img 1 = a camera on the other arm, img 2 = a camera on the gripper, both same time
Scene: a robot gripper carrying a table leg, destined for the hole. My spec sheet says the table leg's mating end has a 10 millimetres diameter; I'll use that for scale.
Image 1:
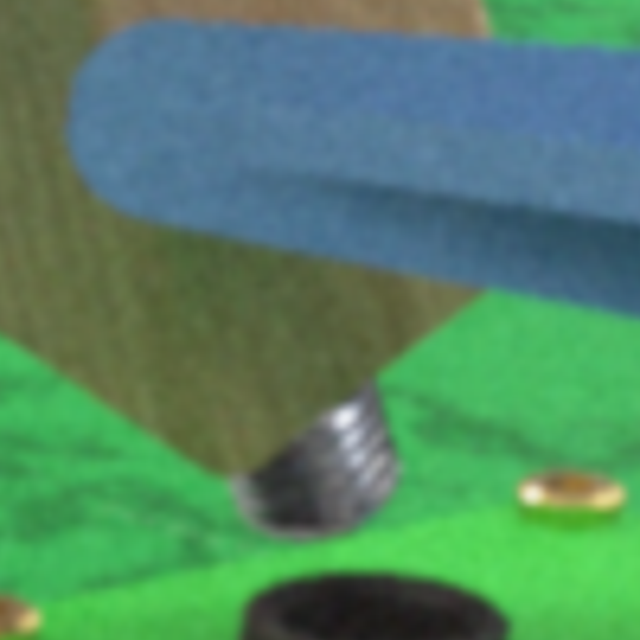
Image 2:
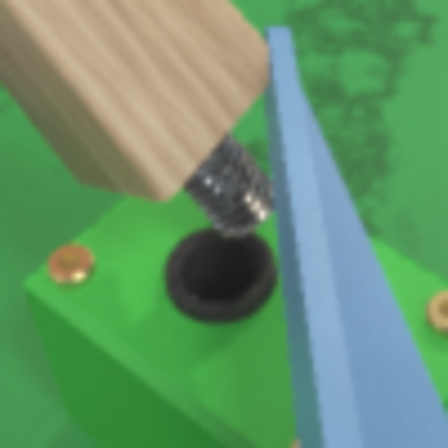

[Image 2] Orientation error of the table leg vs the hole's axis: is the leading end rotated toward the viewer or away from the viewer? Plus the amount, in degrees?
15° toward

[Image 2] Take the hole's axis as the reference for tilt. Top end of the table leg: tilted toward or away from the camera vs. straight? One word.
away

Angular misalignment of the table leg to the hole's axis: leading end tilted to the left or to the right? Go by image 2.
right

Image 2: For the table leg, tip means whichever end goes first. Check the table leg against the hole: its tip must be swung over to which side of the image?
Left

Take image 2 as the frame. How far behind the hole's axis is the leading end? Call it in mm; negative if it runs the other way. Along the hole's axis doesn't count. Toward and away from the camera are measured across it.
3.3

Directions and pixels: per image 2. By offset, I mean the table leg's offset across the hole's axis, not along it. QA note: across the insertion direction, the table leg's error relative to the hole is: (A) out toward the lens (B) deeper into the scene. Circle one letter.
B

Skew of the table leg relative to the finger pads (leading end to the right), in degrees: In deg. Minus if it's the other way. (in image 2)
37
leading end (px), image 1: (318, 485)
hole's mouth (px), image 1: (374, 610)
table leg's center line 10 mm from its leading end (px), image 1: (280, 356)
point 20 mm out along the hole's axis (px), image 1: (387, 262)
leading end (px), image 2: (250, 212)
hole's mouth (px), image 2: (218, 265)
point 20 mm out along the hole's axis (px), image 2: (196, 160)
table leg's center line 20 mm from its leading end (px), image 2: (161, 105)
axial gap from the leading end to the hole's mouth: 5.5 mm
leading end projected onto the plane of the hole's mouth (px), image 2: (255, 239)
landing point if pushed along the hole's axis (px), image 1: (315, 576)

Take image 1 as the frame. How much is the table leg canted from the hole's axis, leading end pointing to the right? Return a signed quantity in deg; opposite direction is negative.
13

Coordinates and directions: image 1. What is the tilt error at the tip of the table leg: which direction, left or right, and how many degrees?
Right, 13°
